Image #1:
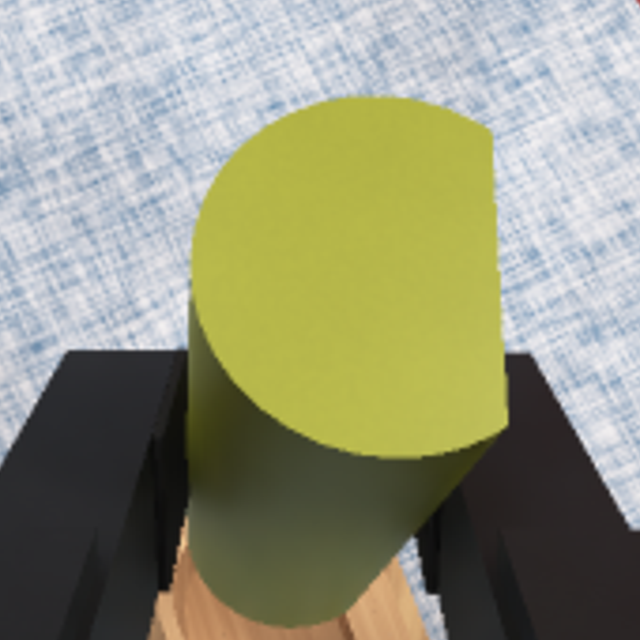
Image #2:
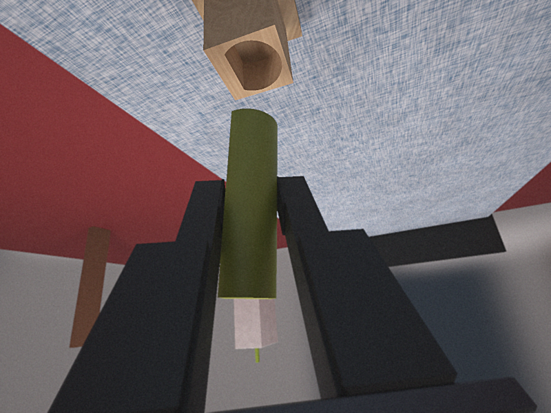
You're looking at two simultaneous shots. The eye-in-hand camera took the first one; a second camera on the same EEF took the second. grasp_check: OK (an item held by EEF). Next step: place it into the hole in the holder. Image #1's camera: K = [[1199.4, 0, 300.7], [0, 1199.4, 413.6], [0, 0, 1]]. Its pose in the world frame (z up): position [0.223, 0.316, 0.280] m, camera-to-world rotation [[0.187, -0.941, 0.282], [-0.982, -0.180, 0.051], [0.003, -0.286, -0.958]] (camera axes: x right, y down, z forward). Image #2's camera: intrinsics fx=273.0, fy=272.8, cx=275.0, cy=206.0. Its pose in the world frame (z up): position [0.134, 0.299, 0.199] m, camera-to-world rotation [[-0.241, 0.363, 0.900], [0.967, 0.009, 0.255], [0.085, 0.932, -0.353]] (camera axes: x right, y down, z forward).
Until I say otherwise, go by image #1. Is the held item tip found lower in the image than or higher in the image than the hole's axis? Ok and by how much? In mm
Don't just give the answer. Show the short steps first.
Tip at (289, 523), hole at (271, 590)
Gap along the axis ≈ 39.0 mm
Pushed straight in, it lands at (291, 566)
Its miss has a component of 24.4 px toward the top of the picture
Scale that way ≈ 5.5 px/mm
Offset = 24.4 / 5.5 = 4.4 mm
Answer: Higher, 4.4 mm

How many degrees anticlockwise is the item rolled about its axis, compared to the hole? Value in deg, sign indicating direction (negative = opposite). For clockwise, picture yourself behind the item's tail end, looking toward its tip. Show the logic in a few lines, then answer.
Across its tip, its midline runs from (208, 521) to (370, 525)
Matched to the hole, that would run from (212, 549) to (365, 497)
So it's rolled about 20° clockwise
Answer: -20

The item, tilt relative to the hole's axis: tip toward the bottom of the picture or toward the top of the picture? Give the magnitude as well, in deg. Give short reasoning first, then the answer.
Tip at (289, 523)
50 mm back along its center line: (328, 423)
If it were straight, that would be at (287, 433)
The difference has a component of 11.2 px toward the top of the picture
At about 8.67 px/mm, that's 11.2 / 8.67 = 1.3 mm
Its tail end leans asin(1.3 / 50) = 1° that way, so its tip points toward the bottom of the picture
Answer: Down, 1°

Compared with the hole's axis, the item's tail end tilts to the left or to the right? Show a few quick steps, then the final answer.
Tip at (289, 523)
50 mm back along its center line: (328, 423)
If it were straight, that would be at (287, 433)
The difference has a component of 41.5 px to the right
At about 9.02 px/mm, that's 41.5 / 9.02 = 4.6 mm
Its tail end leans asin(4.6 / 50) = 5° that way, so its tip points to the left
Answer: Right
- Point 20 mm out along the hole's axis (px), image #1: (268, 572)
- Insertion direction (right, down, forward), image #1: [0.00, 0.29, 0.96]
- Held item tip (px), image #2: (249, 127)
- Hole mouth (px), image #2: (252, 68)
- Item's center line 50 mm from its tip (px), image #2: (245, 212)
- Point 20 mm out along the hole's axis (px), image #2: (254, 94)
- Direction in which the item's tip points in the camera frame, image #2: [0.01, -0.94, 0.33]
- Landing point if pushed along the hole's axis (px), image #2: (246, 74)

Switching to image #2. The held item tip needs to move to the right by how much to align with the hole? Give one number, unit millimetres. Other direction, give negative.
3.7
